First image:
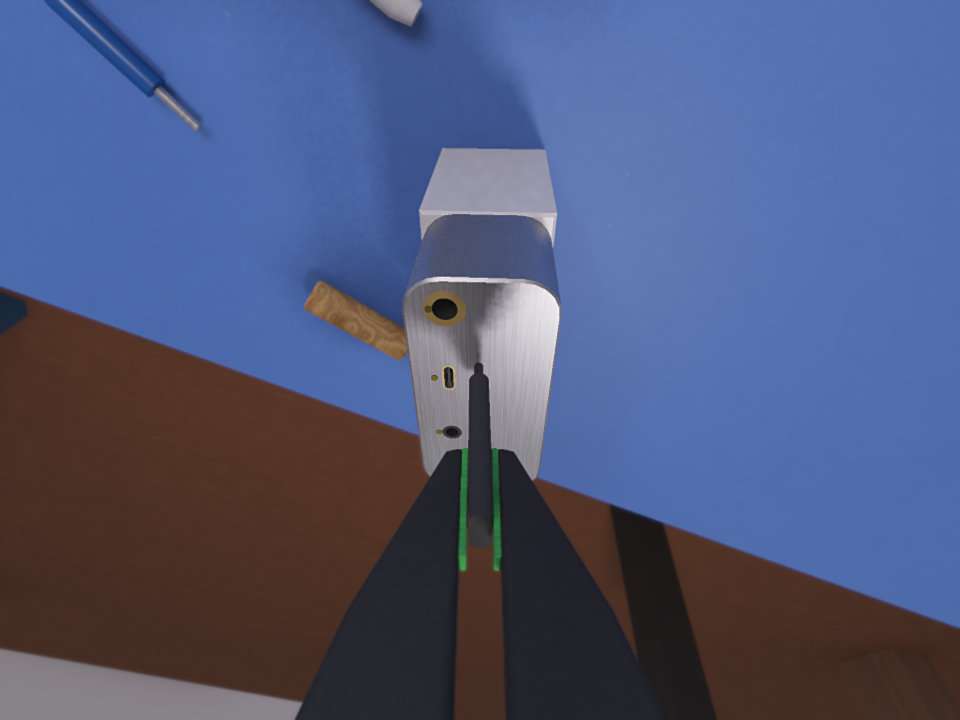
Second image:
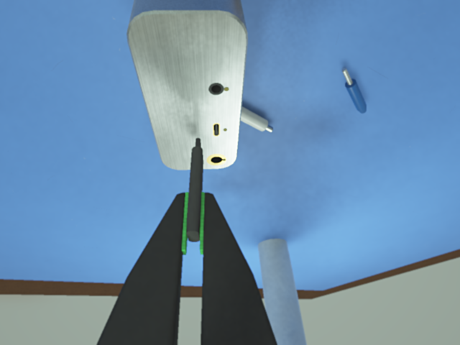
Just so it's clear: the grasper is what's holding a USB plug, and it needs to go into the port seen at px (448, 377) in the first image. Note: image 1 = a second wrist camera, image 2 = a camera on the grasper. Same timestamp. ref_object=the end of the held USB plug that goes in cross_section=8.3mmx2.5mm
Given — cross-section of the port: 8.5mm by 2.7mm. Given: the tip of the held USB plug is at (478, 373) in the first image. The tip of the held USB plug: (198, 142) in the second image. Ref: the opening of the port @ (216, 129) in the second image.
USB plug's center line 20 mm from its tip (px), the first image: (479, 428)
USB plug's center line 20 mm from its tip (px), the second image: (196, 178)
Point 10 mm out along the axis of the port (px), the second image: (217, 146)
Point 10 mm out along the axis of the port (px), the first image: (445, 403)
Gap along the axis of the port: 3.3 mm
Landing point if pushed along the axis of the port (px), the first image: (479, 365)
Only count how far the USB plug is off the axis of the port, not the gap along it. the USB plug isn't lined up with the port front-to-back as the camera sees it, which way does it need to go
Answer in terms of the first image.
back, away from the camera
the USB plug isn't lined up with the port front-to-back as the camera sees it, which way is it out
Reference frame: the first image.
forward, toward the camera
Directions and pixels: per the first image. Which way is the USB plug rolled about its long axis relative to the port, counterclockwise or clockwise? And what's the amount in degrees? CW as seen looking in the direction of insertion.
0.0 deg
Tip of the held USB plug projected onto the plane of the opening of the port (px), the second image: (198, 137)
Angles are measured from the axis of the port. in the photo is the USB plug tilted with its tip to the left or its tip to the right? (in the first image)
left
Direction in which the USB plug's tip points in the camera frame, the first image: [-0.01, -0.64, 0.77]
